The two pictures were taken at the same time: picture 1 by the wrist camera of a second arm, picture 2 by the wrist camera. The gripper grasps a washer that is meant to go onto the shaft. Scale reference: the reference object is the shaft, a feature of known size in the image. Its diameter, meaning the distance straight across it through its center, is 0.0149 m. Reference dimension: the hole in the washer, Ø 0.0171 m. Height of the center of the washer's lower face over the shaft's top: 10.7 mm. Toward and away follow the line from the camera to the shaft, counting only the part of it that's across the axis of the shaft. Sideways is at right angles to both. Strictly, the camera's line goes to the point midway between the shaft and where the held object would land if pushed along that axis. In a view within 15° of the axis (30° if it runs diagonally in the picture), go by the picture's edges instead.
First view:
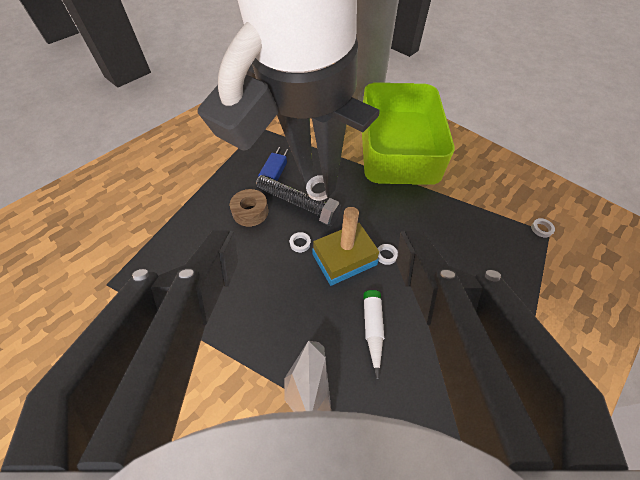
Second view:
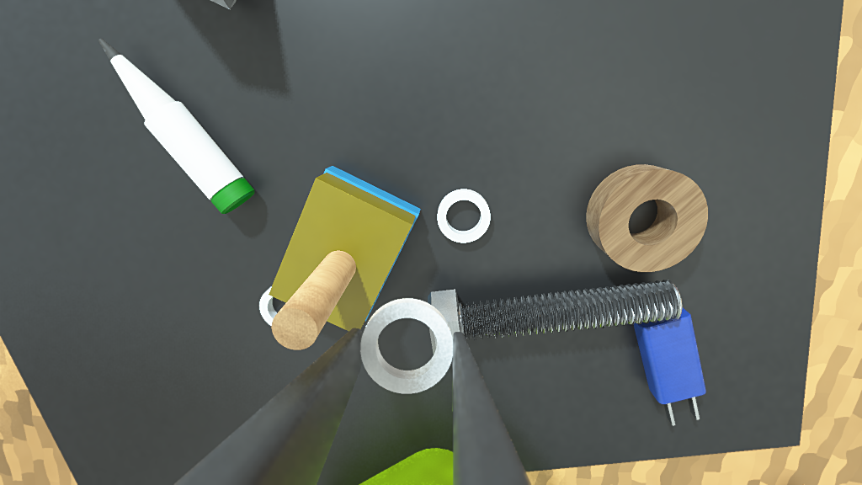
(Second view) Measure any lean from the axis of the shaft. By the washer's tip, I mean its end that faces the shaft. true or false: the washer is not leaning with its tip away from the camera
false
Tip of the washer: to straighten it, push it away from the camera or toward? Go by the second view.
Toward
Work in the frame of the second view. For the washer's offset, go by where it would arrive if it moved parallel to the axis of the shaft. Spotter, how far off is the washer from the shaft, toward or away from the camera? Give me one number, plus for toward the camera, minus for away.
+18.2 mm
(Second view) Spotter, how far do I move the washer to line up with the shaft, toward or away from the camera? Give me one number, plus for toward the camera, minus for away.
-18.2 mm
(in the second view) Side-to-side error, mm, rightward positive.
32.7 mm
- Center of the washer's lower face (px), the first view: (320, 189)
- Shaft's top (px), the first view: (351, 212)
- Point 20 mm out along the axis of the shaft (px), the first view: (353, 199)
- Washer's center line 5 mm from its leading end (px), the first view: (319, 186)
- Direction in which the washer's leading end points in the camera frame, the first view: [0.19, 0.42, 0.89]
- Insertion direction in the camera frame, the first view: [-0.01, 0.55, 0.83]
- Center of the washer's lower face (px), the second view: (407, 341)
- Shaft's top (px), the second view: (294, 329)
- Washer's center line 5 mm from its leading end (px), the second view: (407, 347)
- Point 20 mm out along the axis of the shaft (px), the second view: (269, 364)
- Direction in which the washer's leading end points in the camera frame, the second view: [-0.03, -0.07, 1.00]
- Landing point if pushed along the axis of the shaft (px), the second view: (410, 324)
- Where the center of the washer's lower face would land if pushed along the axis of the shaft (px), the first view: (319, 196)
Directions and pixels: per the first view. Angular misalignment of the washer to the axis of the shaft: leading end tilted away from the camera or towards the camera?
Away
